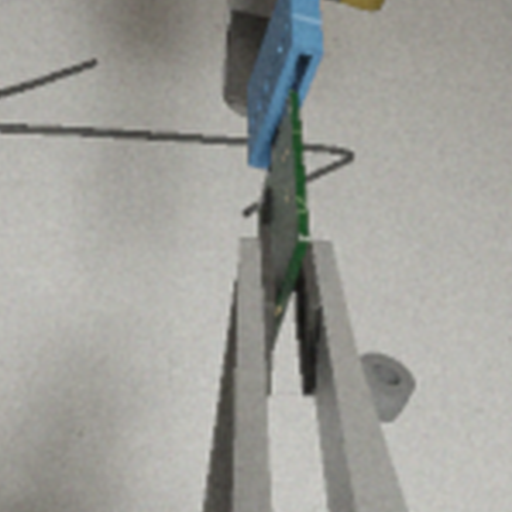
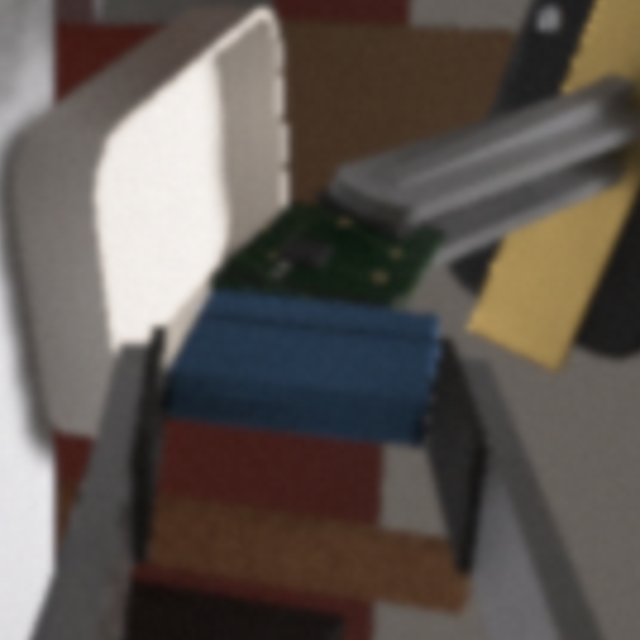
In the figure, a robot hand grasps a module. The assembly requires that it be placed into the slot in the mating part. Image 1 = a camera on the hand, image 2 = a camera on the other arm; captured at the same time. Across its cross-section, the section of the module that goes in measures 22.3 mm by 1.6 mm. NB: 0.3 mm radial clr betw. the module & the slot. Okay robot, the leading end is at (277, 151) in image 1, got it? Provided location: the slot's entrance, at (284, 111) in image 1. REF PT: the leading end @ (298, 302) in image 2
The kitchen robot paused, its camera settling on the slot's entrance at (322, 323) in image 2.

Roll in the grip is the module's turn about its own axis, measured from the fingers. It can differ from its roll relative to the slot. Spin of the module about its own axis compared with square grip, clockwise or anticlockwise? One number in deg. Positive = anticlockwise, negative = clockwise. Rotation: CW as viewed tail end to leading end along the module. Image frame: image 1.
-11

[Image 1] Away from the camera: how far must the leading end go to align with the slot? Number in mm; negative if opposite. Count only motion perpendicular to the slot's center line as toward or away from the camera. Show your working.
Image 1: leading end at (277, 151), slot at (284, 111)
Image 2: leading end at (298, 302), slot at (322, 323)
Let g be the gap along the axis, d the offset away from image 1's camera, and s the offset to the right in image 1
s ≈ -1.3 mm
In image 1 it looks 6.3 mm out along the axis: 0.61 g + 0.79 d + 0.01 s = 6.3
In image 2 it looks -3.4 mm across the axis (right is positive): -0.99 d + 0.1 s = -3.4
Solving: g = 6.1 mm, d = 3.3 mm
Answer: -3.3

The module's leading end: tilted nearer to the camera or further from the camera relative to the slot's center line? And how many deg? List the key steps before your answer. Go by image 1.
If it were straight, the module would be seen about 40° from end-on
It's seen about 32° from end-on
Its tail end leans 40 - 32 = 8° nearer to the camera, so its leading end points further from the camera
Answer: 8° further
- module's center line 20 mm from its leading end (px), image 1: (280, 224)
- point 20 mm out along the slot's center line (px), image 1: (287, 193)
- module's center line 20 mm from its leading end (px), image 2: (338, 254)
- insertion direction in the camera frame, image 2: [-0.13, 0.41, -0.90]
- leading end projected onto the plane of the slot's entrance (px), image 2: (291, 321)
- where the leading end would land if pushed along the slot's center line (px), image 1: (276, 127)

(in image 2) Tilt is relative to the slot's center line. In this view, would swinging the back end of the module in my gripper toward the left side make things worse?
No

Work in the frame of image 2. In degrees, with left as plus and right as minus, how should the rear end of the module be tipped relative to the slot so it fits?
+8°
